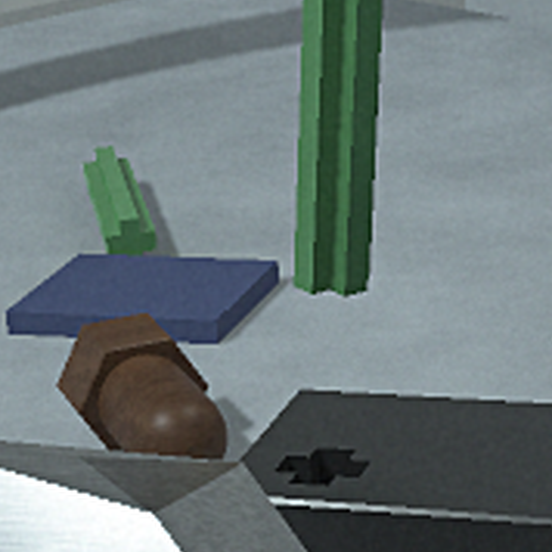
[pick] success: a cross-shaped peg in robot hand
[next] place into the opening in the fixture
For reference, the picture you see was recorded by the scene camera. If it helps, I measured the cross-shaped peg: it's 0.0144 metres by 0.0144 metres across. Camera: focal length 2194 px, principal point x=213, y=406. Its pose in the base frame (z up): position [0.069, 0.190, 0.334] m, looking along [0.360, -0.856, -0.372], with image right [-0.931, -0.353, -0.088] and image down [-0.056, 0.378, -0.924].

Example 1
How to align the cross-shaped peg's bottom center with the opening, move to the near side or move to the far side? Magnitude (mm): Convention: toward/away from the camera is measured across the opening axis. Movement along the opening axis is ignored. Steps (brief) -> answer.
Bottom at x=331, y=282, opening at x=322, y=466
Gap along the axis ≈ 24.2 mm
Pushed straight in, it lands at x=340, y=398
Its miss has a component of 66.2 px to the far side
Scale that way ≈ 2.03 px/mm
Offset = 66.2 / 2.03 = 32.6 mm
Answer: Near side, 32.6 mm

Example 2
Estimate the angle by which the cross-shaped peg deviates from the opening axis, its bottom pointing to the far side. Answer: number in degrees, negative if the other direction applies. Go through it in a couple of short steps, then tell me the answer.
If it were straight, the cross-shaped peg would be seen about 71° from end-on
It's seen about 69° from end-on
Its rear end leans 71 - 69 = 2° to the near side, so its bottom points to the far side
Answer: 2

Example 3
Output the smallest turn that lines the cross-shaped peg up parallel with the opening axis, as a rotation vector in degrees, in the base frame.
[0, 6, 0]

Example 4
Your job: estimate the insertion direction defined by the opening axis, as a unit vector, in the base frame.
[0.00, 0.00, -1.00]

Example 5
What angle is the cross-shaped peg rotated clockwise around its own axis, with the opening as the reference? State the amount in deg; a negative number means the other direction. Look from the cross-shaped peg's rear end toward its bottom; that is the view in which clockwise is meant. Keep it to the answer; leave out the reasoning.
32

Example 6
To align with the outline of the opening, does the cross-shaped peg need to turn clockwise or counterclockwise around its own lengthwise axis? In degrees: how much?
Counterclockwise, 32°

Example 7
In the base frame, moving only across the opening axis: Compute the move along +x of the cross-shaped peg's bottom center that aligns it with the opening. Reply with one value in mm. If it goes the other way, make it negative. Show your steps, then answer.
Move right ≈ -4.2 mm, along [-0.94, -0.33, 0.00]
Move to the far side ≈ -32.6 mm, along [0.33, -0.94, 0.00]
x: -4.2 × -0.94 + -32.6 × 0.33 = -6.8 mm
Answer: -6.8

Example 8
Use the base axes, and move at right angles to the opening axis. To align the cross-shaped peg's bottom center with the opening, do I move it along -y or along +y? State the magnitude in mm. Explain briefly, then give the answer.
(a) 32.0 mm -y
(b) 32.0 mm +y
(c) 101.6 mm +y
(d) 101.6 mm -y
Move right ≈ -4.2 mm, along [-0.94, -0.33, 0.00]
Move to the far side ≈ -32.6 mm, along [0.33, -0.94, 0.00]
y: -4.2 × -0.33 + -32.6 × -0.94 = 32.0 mm
Answer: b

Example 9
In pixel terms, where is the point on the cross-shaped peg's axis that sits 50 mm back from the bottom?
x=342, y=28

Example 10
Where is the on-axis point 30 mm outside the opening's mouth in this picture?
x=310, y=312

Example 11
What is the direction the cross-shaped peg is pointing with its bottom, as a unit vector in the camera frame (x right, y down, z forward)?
[-0.02, 0.91, 0.41]

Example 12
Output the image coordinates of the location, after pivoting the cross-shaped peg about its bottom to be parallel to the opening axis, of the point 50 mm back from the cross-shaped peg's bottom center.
x=313, y=26

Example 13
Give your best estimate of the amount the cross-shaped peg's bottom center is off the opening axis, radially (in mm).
32.8 mm
